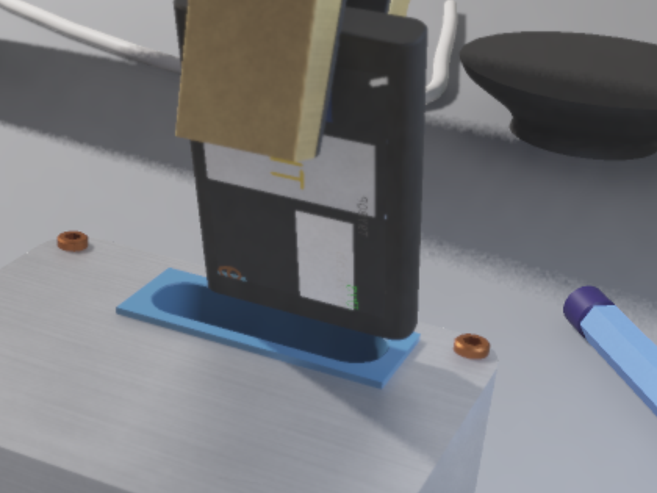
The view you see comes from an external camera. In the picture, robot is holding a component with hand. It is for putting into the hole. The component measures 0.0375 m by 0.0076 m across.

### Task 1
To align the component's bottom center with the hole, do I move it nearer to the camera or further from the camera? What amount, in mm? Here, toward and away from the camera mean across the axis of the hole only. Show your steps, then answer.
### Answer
Bottom at (309,302), hole at (267,320)
Gap along the axis ≈ 5.1 mm
Pushed straight in, it lands at (307,329)
Its miss has a component of 5.5 px nearer to the camera
Scale that way ≈ 2.66 px/mm
Offset = 5.5 / 2.66 = 2.1 mm
Answer: Further, 2.1 mm
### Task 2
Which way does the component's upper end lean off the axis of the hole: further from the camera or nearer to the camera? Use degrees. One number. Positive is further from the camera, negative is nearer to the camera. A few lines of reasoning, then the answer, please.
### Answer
If it were straight, the component would be seen about 64° from end-on
It's seen about 47° from end-on
Its upper end leans 64 - 47 = 17° nearer to the camera, so its bottom points further from the camera
Answer: -17
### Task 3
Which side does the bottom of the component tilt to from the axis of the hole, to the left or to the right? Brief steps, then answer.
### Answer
Bottom at (309,302)
20 mm back along its center line: (305,210)
If it were straight, that would be at (320,193)
The difference has a component of 13.7 px to the left
At about 6.24 px/mm, that's 13.7 / 6.24 = 2.2 mm
Its upper end leans asin(2.2 / 20) = 6° that way, so its bottom points to the right
Answer: Right
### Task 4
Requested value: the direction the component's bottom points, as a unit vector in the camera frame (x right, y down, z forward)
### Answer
[0.09, 0.72, 0.69]
